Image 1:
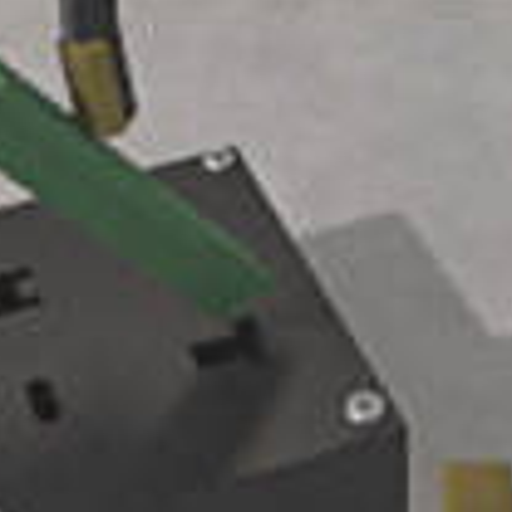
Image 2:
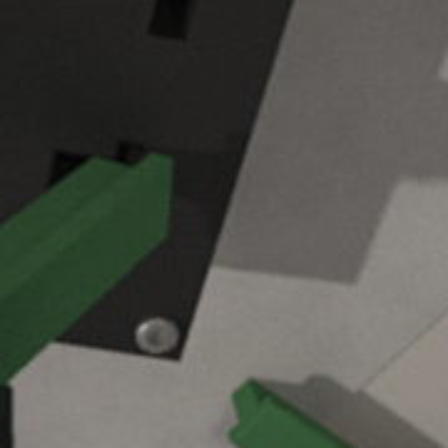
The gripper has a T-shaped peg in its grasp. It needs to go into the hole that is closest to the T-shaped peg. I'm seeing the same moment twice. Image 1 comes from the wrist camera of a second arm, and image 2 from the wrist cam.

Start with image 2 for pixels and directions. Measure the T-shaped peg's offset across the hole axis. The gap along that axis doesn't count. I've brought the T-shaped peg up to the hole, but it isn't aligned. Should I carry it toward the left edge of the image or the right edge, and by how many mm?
The left edge, 5.4 mm

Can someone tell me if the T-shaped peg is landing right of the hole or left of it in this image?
It's landing right of it.

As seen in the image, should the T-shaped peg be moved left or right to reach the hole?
Left

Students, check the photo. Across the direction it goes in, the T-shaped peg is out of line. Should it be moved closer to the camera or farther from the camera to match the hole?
Farther

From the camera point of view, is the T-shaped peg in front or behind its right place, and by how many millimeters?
In front, 2.1 mm

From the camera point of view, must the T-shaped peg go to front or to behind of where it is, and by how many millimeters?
To behind, 2.1 mm

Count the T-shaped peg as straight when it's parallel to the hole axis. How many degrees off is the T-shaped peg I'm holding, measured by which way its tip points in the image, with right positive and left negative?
34°

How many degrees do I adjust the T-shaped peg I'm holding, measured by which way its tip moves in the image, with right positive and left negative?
-34°

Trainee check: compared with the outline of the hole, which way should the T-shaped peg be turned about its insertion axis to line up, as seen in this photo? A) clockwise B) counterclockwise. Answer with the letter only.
A

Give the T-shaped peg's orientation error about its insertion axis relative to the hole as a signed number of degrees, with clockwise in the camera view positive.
-10°
